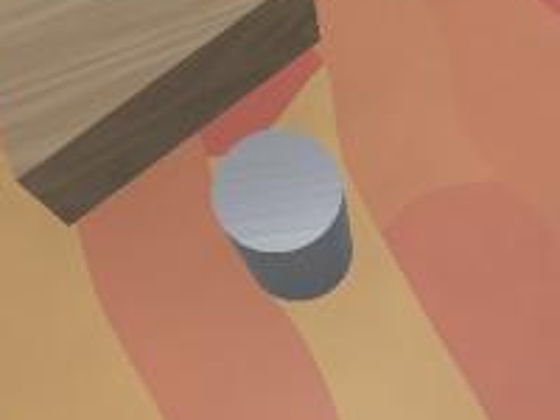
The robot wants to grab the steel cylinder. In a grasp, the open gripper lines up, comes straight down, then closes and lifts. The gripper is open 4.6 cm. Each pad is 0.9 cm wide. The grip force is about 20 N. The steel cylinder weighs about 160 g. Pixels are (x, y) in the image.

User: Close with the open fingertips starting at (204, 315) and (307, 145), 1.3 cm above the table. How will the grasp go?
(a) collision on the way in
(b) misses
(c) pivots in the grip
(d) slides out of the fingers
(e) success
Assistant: e
